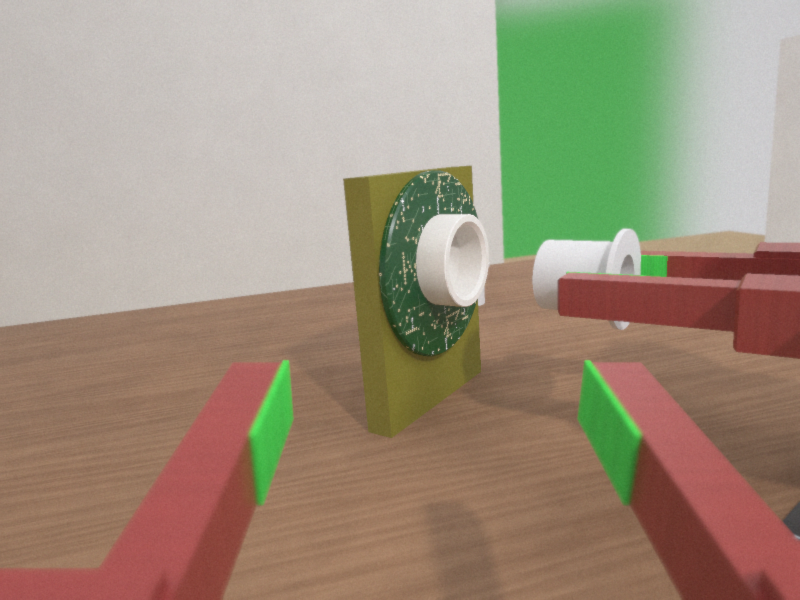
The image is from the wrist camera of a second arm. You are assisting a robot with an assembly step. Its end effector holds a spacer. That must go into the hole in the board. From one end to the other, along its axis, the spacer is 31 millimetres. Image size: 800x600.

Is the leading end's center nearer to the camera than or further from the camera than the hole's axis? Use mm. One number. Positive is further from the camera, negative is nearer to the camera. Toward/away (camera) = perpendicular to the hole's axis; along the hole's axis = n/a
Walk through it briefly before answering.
Leading end at (547, 274), hole at (468, 261)
Gap along the axis ≈ 34.2 mm
Pushed straight in, it lands at (472, 270)
Its miss has a component of 3.9 px further from the camera
Scale that way ≈ 1.08 px/mm
Offset = 3.9 / 1.08 = 3.6 mm
So: 3.6
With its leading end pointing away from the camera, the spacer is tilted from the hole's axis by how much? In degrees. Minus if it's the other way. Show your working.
Leading end at (547, 274)
10 mm back along its center line: (571, 276)
If it were straight, that would be at (571, 275)
The difference has a component of 0.4 px nearer to the camera
At about 0.82 px/mm, that's 0.4 / 0.82 = 0.5 mm
Its tail end leans asin(0.5 / 10) = 3° that way, so its leading end points further from the camera
So: 3
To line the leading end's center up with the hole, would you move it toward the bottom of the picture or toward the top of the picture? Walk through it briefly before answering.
Leading end at (547, 274), hole at (468, 261)
Gap along the axis ≈ 34.2 mm
Pushed straight in, it lands at (472, 270)
Its miss has a component of 9.5 px toward the bottom of the picture
Scale that way ≈ 2.3 px/mm
Offset = 9.5 / 2.3 = 4.1 mm
So: up
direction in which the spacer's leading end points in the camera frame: [-0.80, -0.09, 0.60]
